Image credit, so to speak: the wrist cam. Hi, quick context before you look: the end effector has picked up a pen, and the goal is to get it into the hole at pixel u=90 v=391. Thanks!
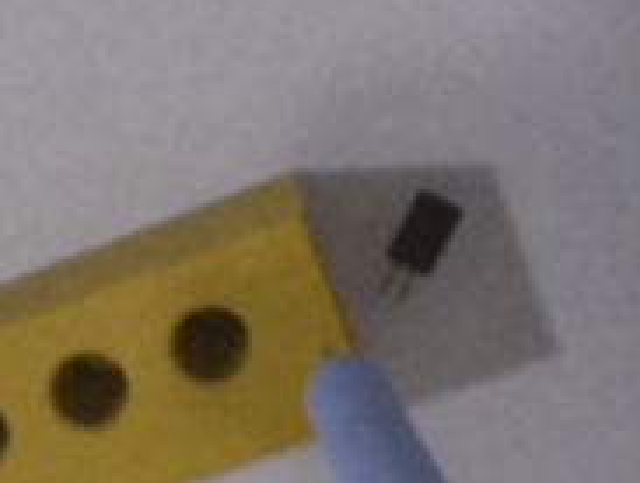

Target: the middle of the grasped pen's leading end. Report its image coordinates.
(326, 350)
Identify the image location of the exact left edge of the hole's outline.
(51, 391)
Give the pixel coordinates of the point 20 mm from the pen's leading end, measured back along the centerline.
(349, 399)
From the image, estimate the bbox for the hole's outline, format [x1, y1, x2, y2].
[51, 354, 129, 429]
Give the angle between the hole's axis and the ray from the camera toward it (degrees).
18 deg
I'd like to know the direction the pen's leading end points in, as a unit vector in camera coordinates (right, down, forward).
[-0.01, -0.25, 0.97]
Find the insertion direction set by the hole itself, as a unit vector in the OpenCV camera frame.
[0.06, -0.21, 0.98]
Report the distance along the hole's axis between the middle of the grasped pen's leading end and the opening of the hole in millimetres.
24 mm
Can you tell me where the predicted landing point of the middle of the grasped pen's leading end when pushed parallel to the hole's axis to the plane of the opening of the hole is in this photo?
(314, 309)
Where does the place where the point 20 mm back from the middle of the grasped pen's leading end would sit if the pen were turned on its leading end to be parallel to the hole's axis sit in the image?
(339, 392)
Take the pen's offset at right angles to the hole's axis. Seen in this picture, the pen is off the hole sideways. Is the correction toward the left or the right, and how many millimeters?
Toward the left, 35 mm
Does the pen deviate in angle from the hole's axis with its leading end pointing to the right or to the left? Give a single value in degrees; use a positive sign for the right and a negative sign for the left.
-4
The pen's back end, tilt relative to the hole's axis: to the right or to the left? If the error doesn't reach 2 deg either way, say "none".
right
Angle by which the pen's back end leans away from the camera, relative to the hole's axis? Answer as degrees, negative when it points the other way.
2
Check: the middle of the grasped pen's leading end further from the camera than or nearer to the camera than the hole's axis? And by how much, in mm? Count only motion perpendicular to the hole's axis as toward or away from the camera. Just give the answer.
nearer, 14 mm
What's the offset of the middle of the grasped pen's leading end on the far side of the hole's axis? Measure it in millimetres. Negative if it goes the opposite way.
-14
